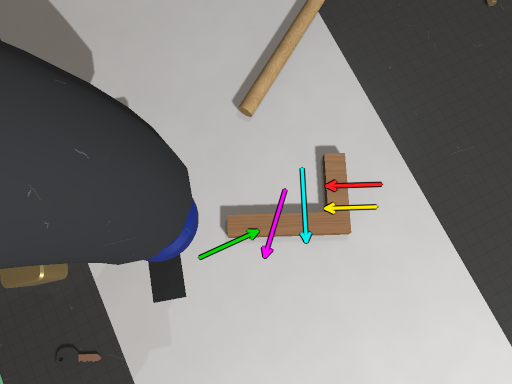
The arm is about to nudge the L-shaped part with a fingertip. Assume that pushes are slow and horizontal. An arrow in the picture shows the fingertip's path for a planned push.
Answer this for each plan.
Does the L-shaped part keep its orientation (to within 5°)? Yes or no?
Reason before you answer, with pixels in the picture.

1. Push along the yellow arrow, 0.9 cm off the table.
Center of mass: [304, 210]
Path: [375, 206] to [325, 208]
Looking along the push, its line passes 0.1 cm right of the center of mass.
That leaves almost no lever to turn it.
Answer: Yes
